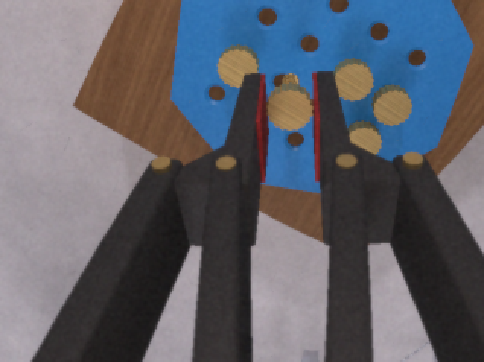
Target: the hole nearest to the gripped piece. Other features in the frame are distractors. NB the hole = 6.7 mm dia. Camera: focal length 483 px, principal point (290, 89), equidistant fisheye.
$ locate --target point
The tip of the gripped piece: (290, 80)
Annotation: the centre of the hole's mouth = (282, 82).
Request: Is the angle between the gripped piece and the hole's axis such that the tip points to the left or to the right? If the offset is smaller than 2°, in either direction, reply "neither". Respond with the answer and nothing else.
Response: neither
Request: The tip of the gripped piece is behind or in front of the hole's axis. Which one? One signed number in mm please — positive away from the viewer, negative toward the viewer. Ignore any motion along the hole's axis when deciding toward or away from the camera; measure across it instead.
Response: -4.7
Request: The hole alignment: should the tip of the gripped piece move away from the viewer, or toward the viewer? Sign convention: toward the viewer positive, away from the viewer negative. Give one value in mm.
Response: -4.7
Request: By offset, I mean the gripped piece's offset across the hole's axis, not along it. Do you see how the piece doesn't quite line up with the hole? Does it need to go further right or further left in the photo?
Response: It needs to go further left.
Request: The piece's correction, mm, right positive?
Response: -3.0 mm
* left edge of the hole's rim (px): (273, 82)
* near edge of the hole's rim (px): (282, 74)
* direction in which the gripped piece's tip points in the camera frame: [0.01, -0.42, 0.91]
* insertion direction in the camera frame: [0.01, -0.42, 0.91]
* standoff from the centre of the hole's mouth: 8.2 mm
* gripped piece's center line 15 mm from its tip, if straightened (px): (290, 99)
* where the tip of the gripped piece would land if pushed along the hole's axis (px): (290, 71)
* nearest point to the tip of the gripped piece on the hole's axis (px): (281, 92)
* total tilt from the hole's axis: 0°
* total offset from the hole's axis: 5.6 mm
